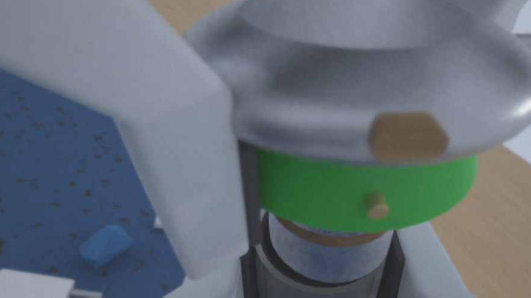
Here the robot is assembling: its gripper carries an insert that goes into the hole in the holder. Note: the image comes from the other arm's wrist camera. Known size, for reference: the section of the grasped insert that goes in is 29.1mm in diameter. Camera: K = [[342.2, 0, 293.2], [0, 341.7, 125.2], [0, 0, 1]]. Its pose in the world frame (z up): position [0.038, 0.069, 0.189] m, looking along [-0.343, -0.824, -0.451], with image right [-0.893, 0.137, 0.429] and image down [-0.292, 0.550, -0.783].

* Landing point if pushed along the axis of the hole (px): [327, 241]
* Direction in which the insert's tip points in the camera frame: [-0.01, 0.83, 0.55]
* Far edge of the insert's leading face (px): [332, 191]

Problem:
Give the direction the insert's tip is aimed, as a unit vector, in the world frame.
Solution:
[-0.42, 0.00, -0.91]

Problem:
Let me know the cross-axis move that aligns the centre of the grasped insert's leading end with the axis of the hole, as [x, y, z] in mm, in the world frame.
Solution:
[0.9, -3.6, -0.4]

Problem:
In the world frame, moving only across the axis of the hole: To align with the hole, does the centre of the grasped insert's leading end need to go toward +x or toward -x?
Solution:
+x
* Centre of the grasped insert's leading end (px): [328, 230]
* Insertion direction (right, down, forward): [-0.01, 0.83, 0.55]
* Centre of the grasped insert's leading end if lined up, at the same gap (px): [321, 219]
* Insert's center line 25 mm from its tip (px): [337, 149]

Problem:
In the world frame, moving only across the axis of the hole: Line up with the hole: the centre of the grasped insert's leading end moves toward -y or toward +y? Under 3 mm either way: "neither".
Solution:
-y

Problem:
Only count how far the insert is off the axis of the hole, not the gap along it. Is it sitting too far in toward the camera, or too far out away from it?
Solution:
Too far in toward the camera
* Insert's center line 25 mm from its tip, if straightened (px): [337, 149]
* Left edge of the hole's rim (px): [264, 222]

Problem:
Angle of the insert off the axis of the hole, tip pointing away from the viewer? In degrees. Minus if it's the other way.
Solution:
0
